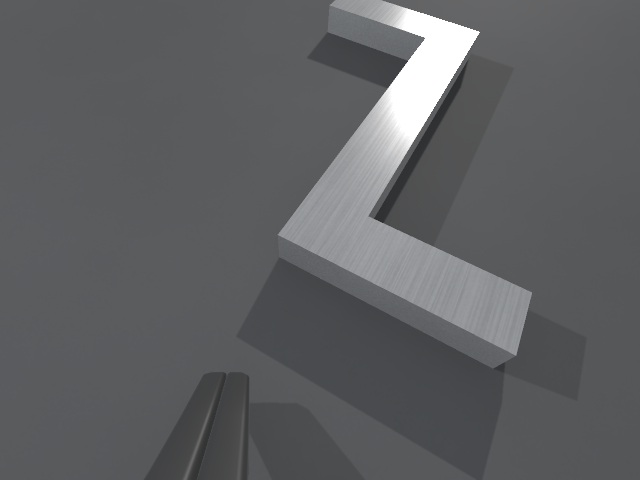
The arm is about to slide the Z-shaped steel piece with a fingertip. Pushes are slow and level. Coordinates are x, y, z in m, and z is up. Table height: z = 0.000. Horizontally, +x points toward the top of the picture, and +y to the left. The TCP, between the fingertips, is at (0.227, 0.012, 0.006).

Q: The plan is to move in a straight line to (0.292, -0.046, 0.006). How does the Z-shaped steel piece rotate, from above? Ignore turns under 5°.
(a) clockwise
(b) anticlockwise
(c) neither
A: b

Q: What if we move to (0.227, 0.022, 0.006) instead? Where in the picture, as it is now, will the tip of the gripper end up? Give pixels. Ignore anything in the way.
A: (181, 379)

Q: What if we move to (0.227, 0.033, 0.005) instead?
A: (131, 379)
